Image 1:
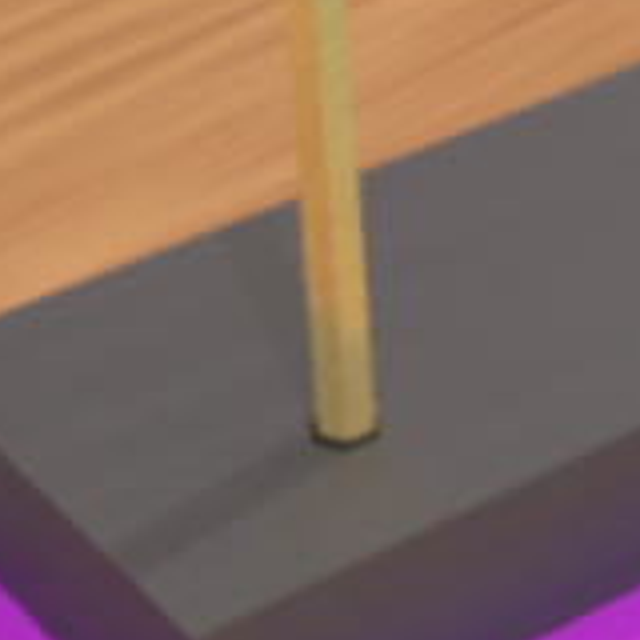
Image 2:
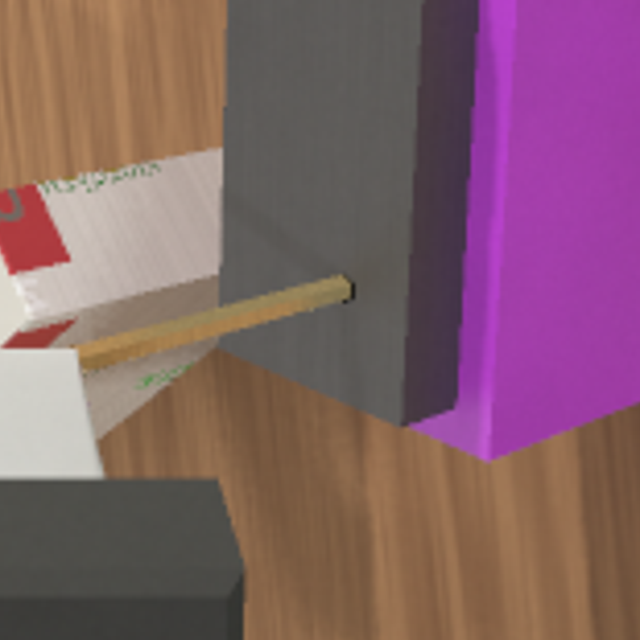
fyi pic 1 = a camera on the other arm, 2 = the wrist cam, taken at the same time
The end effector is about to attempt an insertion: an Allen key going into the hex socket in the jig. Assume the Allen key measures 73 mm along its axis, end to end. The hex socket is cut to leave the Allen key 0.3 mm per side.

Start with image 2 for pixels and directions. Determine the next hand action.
It's lined up and straight, so slide it straight in.
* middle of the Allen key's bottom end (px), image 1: [346, 425]
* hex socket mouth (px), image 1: [344, 429]
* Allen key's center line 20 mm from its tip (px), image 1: [321, 96]
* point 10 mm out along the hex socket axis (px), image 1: [332, 269]
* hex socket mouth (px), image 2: [344, 288]
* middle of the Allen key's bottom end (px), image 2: [343, 287]
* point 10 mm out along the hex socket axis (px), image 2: [287, 304]
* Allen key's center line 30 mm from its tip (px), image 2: [160, 337]
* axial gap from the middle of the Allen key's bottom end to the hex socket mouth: 0.2 mm
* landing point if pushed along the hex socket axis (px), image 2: [343, 287]
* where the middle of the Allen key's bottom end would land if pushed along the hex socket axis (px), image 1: [346, 428]

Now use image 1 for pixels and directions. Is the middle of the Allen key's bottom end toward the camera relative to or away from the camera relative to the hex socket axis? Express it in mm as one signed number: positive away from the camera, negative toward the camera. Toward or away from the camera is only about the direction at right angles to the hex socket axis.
0.1
